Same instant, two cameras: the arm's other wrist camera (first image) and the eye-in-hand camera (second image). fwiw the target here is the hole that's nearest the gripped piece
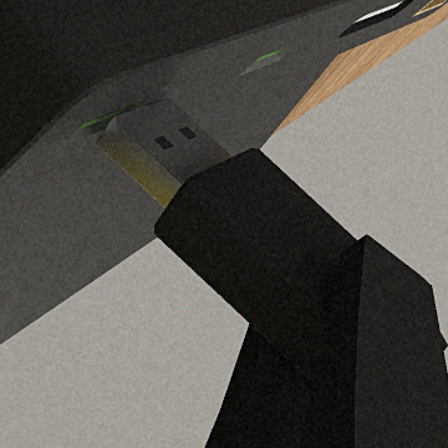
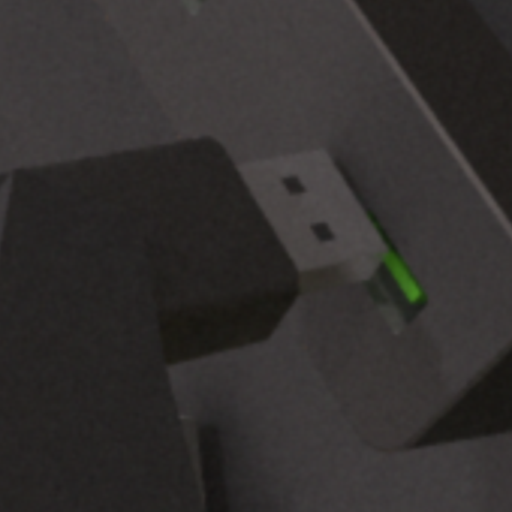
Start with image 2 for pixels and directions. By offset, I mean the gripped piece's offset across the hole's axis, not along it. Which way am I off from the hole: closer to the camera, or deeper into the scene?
Deeper into the scene.
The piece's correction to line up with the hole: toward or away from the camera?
Toward
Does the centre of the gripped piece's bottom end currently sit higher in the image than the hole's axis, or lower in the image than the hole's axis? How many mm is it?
4.6 mm higher
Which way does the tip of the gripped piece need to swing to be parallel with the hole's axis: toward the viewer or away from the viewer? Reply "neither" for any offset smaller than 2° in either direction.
away
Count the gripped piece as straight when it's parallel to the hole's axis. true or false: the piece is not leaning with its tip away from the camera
true
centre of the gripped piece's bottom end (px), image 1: (132, 119)
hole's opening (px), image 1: (106, 121)
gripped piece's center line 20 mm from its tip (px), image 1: (253, 231)
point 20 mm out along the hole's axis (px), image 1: (211, 260)
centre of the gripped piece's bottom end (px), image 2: (347, 213)
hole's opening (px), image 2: (377, 262)
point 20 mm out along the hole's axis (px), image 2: (216, 272)
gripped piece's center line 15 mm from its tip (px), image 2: (212, 242)
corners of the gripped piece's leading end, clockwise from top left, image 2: (325, 147), (391, 250), (369, 280), (305, 177)
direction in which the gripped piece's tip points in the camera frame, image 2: [0.83, -0.18, 0.52]
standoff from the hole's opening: 0.7 mm
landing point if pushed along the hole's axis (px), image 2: (352, 213)
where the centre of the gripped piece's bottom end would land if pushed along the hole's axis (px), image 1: (129, 114)
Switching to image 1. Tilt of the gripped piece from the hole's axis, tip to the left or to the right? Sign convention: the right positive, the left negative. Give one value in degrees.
-10
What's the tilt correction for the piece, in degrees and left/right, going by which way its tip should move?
10° right
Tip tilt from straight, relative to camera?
8° away from the camera.
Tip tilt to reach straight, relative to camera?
8° toward the camera.
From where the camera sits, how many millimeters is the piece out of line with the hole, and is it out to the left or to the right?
2.6 mm, to the right
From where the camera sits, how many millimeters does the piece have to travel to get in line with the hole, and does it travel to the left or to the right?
2.6 mm, to the left
